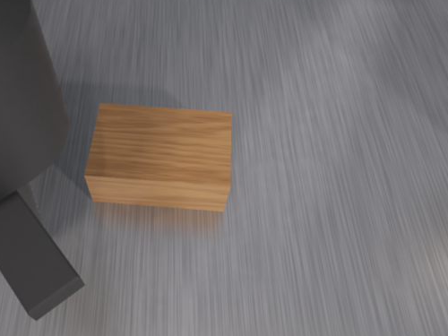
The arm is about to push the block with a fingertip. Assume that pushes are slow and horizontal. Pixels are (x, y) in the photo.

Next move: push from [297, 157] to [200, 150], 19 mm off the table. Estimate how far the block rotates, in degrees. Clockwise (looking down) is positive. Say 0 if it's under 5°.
0
